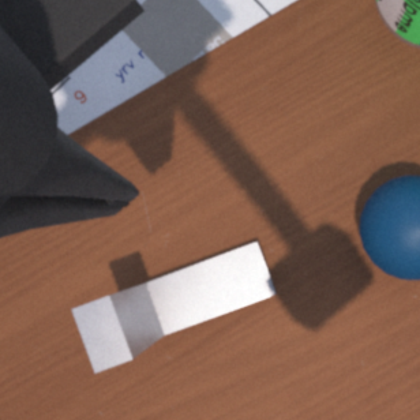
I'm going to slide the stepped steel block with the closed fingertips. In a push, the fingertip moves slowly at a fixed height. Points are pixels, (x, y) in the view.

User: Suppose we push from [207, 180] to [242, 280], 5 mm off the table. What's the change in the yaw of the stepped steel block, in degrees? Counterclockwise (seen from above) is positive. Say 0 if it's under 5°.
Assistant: -25

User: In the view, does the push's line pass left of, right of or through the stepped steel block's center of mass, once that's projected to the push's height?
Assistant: Right of it

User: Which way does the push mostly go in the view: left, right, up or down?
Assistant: down
